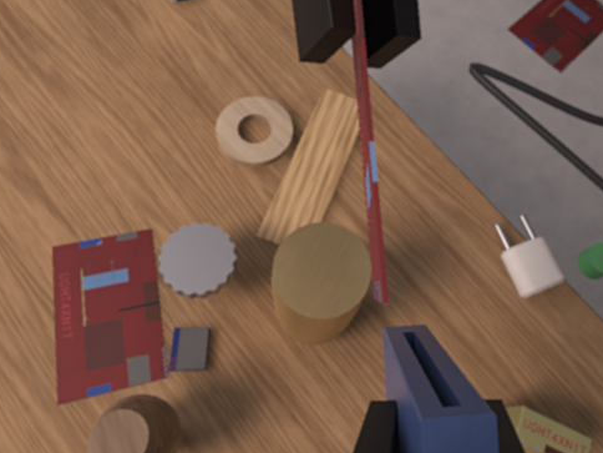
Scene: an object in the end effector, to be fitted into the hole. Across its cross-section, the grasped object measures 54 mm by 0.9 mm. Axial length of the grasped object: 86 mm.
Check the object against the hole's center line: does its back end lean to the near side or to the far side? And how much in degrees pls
far side, 8°
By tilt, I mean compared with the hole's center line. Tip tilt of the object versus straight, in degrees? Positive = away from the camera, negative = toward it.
-8°
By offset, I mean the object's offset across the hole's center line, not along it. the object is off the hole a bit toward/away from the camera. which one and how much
toward, 2.6 mm
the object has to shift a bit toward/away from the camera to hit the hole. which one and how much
away, 2.6 mm
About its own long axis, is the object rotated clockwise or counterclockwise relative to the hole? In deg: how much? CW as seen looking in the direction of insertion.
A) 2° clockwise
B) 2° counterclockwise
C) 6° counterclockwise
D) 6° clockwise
A
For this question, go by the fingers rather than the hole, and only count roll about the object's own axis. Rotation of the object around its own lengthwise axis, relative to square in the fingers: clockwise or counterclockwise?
clockwise
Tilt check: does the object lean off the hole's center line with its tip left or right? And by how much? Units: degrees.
right, 3°
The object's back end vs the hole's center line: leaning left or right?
left
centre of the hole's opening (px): x=425, y=360
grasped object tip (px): x=380, y=301
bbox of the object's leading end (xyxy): [374, 299, 388, 305]
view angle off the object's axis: 88°
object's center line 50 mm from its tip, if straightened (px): x=369, y=75
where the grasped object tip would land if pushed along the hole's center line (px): x=383, y=366
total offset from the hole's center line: 9.7 mm
